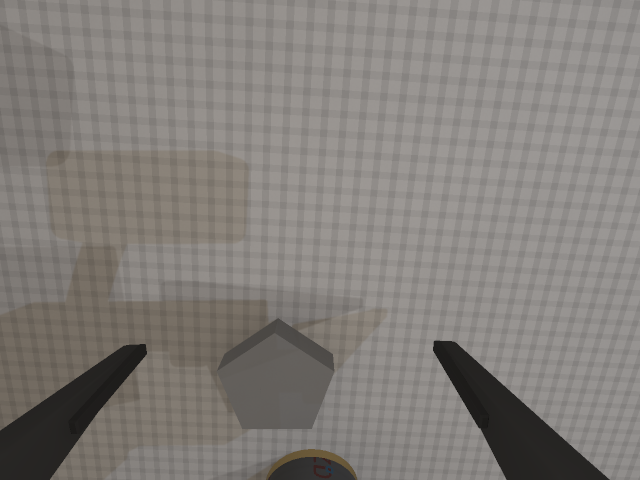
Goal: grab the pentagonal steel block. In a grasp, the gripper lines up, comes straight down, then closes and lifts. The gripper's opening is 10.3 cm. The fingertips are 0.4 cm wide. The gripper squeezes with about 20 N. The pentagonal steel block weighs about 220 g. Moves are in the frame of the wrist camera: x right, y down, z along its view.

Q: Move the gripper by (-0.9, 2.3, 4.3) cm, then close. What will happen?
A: It's held firmly, and lifts cleanly.

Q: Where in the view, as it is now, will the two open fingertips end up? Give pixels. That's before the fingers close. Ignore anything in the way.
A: (172, 366) and (384, 364)

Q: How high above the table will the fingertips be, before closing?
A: 0.7 cm
